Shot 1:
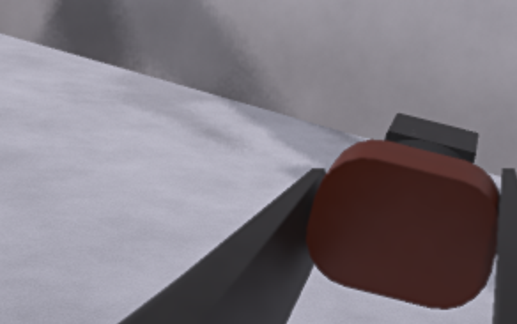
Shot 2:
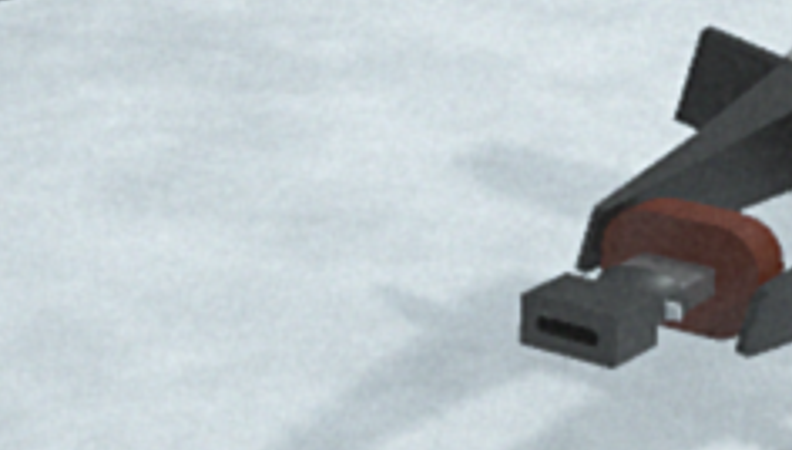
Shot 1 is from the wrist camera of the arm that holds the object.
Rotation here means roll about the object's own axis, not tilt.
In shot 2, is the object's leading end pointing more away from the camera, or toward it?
Toward
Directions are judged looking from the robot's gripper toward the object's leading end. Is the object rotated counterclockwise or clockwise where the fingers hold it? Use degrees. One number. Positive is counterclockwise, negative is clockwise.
-14.2
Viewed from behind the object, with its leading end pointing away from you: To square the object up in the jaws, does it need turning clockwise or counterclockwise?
Counterclockwise
